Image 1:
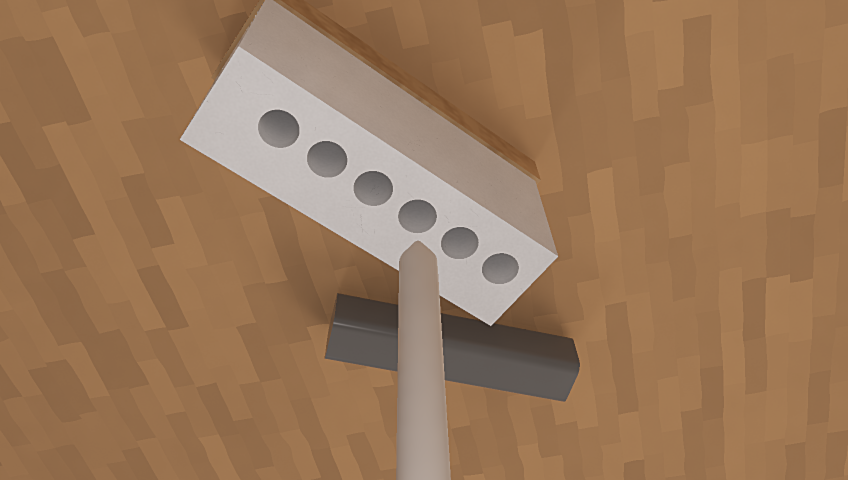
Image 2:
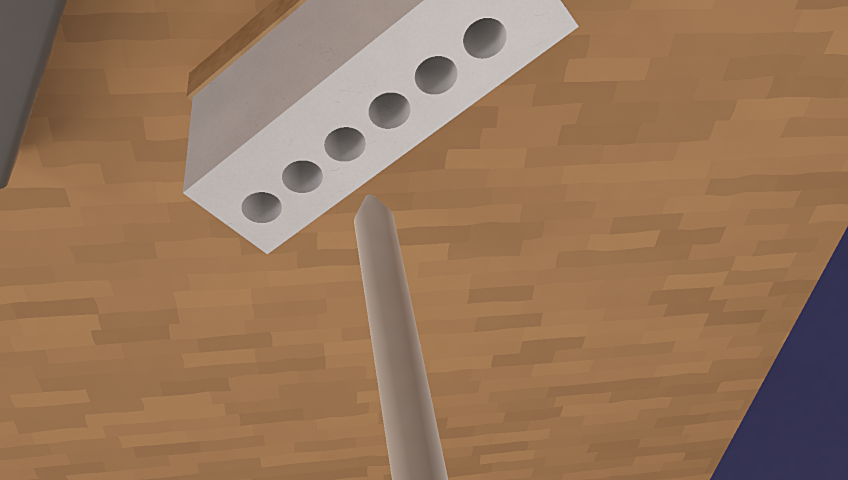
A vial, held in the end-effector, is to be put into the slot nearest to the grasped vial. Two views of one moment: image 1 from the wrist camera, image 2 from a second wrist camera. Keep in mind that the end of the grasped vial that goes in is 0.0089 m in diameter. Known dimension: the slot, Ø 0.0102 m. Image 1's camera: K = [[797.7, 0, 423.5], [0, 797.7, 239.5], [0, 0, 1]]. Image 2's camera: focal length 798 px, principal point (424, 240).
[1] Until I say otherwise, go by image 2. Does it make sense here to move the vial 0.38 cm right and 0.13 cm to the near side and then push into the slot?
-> Not yet. That move goes the wrong way. Shift the vial 0.38 cm left and 0.13 cm to the near side. Then guide it straight in.
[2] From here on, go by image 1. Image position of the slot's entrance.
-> (417, 216)
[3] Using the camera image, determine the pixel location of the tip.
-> (417, 244)
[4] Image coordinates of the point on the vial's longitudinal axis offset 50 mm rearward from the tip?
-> (421, 385)
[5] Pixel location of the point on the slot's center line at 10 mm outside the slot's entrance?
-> (417, 236)
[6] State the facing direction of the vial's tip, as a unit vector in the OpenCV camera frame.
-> [-0.02, -0.52, 0.85]
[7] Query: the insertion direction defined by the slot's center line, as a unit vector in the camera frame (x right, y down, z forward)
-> [-0.02, -0.52, 0.85]
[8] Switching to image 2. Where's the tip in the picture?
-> (370, 198)
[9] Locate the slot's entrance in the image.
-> (345, 144)
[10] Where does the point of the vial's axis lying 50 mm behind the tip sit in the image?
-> (400, 368)
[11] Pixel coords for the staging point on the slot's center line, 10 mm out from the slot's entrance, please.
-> (348, 168)
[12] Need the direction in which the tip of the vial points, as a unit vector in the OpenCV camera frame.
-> [-0.16, -0.66, 0.74]
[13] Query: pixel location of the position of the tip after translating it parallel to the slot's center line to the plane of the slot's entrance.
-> (360, 146)
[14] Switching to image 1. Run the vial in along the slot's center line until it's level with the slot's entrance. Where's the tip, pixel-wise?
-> (416, 203)
